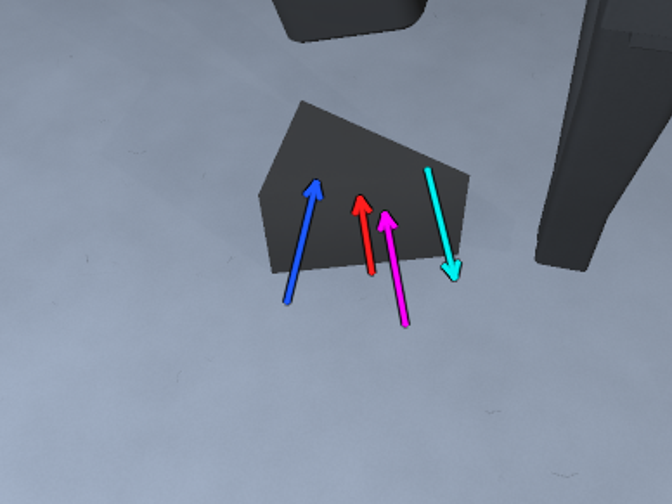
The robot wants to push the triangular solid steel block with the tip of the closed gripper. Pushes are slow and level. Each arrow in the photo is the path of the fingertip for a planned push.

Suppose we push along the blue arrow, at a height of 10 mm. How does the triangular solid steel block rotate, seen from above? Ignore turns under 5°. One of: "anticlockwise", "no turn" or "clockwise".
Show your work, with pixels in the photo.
The push goes from [287, 301] to [316, 182].
In the photo, it goes mostly up.
The center of mass is at [343, 197]. Projected to the push's height, it's at [344, 216].
The push's line passes left of the center of mass.
Pushing up, left of the center of mass, turns it clockwise.
Answer: clockwise
